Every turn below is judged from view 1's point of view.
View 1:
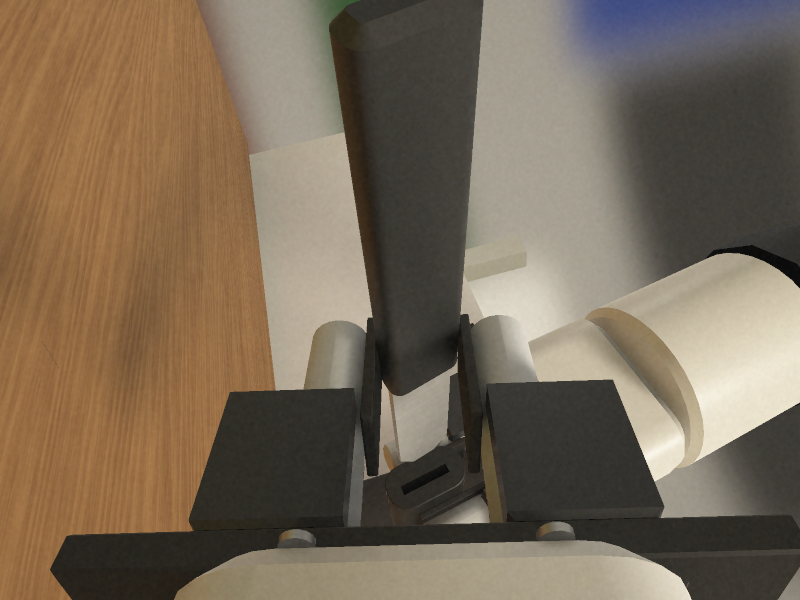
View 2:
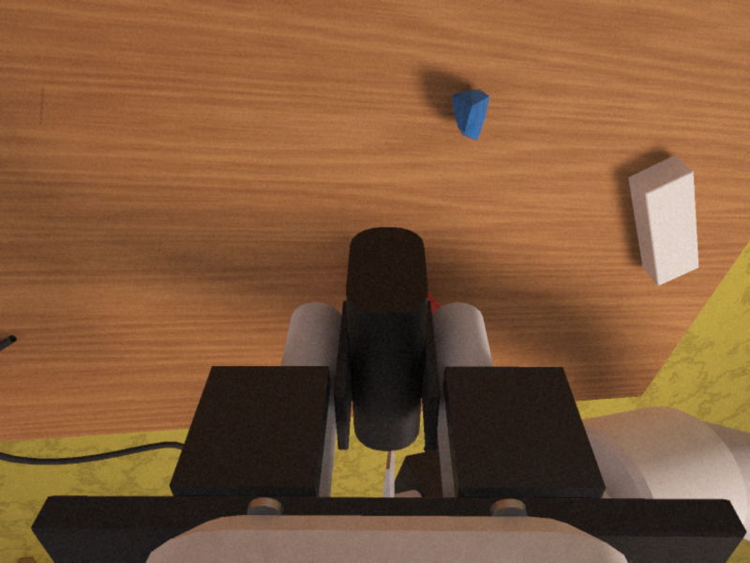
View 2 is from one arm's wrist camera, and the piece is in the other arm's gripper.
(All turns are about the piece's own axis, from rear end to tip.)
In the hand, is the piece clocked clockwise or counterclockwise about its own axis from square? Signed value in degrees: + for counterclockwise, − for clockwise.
+31
